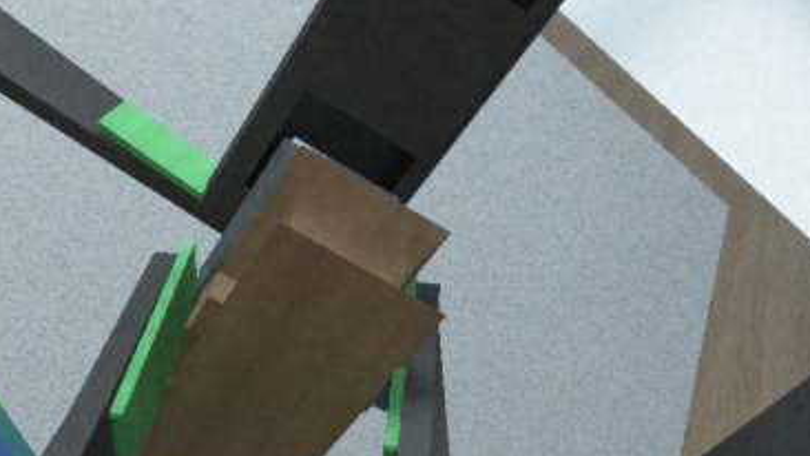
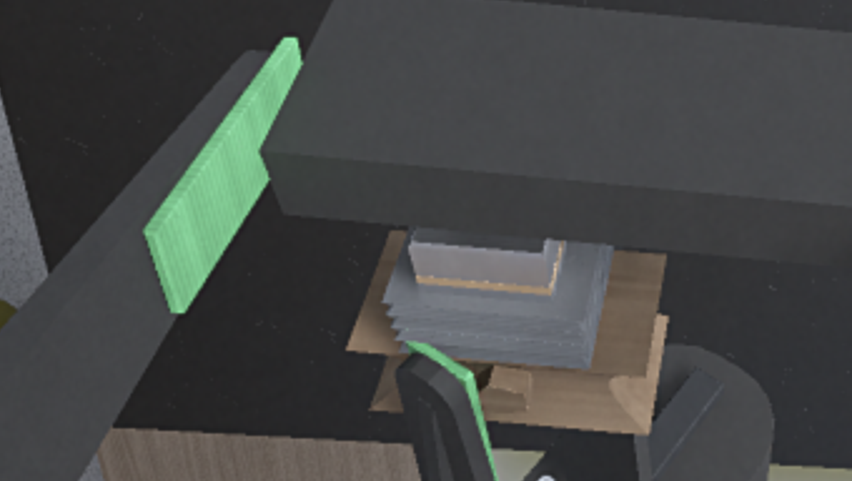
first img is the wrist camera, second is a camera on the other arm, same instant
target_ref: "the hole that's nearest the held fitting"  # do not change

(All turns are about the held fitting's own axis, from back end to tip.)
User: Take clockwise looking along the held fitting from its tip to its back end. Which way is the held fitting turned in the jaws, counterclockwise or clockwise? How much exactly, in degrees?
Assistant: Counterclockwise, 27.8°
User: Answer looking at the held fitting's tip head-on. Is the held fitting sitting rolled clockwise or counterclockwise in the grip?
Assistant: Counterclockwise
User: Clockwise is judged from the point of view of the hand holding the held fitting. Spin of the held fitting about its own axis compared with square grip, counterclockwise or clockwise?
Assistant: Clockwise
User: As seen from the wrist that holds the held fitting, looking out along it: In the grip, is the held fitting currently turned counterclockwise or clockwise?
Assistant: Clockwise
